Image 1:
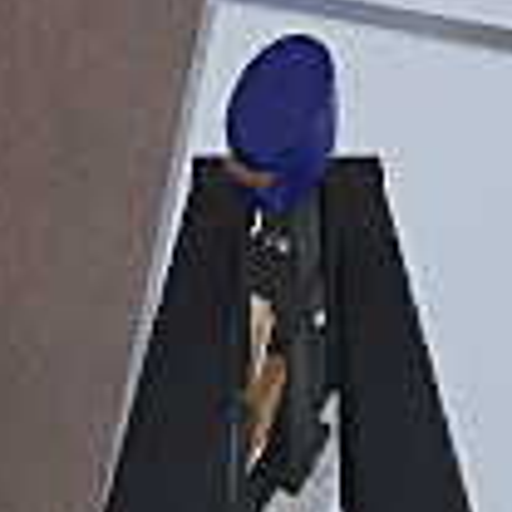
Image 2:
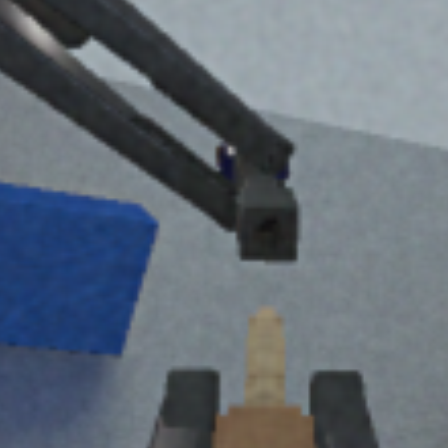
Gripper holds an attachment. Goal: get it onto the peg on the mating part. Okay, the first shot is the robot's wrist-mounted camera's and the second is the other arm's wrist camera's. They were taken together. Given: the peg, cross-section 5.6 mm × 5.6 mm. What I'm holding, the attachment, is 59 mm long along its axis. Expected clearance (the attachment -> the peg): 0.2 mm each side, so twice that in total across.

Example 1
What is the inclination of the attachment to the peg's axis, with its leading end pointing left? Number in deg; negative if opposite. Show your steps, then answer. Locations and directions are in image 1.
Leading end at x=297, y=276
50 mm back along its center line: x=283, y=131
If it were straight, that would be at x=337, y=121
The difference has a component of 50.1 px left
At about 9.54 px/mm, that's 50.1 / 9.54 = 5.3 mm
Its tail end leans asin(5.3 / 50) = 6° that way, so its leading end points right
So: -6

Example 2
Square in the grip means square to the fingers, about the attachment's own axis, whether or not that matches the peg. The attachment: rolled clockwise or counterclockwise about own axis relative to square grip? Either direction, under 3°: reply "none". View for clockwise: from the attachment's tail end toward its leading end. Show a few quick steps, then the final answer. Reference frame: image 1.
Across its leading end, its midline runs from x=263, y=259 to x=331, y=292
Square in the fingers, that would run from x=259, y=276 to x=335, y=275
So it's rolled about 27° clockwise
So: Clockwise

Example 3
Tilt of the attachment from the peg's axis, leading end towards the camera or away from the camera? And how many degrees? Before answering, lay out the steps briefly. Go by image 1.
If it were straight, the attachment would be seen about 20° from end-on
It's seen about 18° from end-on
Its tail end leans 20 - 18 = 2° towards the camera, so its leading end points away from the camera
So: Away, 2°

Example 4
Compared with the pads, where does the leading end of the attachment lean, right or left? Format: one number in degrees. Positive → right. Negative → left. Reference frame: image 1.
2
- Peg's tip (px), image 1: x=253, y=314
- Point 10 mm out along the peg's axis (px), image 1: x=257, y=293
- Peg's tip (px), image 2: x=265, y=323
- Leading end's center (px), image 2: x=269, y=234
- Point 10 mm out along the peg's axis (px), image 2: x=266, y=296
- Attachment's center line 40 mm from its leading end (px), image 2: x=255, y=175
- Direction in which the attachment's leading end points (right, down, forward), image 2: [0.10, 0.25, -0.96]
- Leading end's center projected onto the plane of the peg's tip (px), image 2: x=269, y=294
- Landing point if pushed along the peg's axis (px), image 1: x=283, y=327
